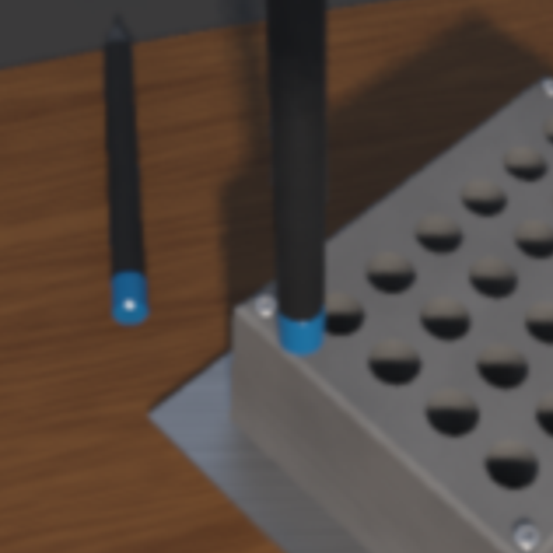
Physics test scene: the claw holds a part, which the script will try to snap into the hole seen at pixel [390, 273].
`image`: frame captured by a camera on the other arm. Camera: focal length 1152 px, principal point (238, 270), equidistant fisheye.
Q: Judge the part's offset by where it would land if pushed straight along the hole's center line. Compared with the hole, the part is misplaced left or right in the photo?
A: Left
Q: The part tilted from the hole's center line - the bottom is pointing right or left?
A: right
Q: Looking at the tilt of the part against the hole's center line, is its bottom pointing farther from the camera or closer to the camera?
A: closer
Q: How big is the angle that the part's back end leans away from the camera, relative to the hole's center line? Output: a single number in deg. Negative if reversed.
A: 3
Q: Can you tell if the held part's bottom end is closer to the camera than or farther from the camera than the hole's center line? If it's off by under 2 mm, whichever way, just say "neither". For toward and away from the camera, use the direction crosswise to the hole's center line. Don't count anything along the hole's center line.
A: closer
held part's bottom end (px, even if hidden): (301, 338)
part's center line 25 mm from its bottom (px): (300, 270)
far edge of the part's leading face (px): (304, 324)
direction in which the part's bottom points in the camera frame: [0.05, 0.64, 0.76]
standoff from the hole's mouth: 6 mm
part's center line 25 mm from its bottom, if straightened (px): (308, 276)
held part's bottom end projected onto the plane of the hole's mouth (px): (299, 351)
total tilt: 6 degrees
